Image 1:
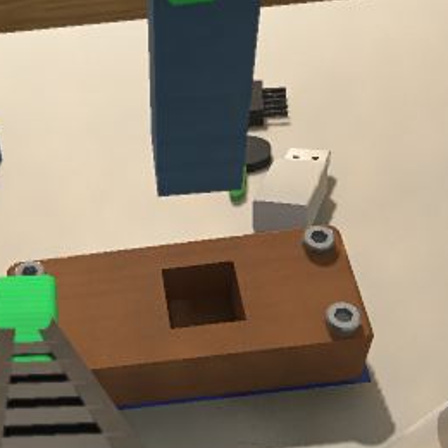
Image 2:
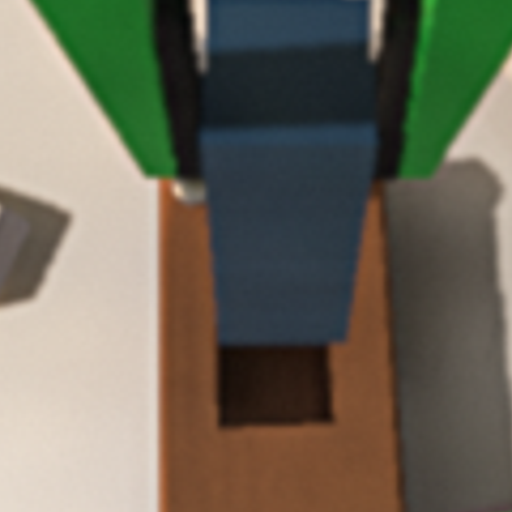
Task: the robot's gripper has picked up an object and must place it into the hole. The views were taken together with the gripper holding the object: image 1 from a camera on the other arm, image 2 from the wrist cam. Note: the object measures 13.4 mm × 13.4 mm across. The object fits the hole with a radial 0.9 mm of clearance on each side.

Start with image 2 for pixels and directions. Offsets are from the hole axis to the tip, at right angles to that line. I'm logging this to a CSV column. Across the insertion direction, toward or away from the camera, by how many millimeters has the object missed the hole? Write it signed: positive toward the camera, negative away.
1.6
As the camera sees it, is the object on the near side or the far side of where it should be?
the near side
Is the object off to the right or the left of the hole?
It's off to the right.
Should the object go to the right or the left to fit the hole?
It should go to the left.
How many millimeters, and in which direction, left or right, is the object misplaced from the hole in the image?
1.0 mm, right
